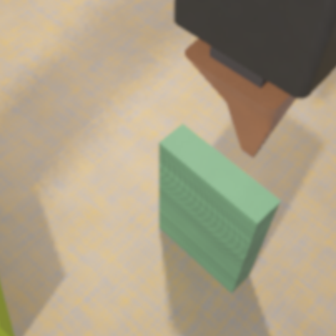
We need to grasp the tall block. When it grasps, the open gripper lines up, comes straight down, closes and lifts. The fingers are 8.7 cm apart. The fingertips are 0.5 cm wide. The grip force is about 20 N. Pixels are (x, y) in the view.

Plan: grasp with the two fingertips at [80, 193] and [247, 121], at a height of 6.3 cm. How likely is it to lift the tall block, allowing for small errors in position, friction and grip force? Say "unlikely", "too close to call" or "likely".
likely
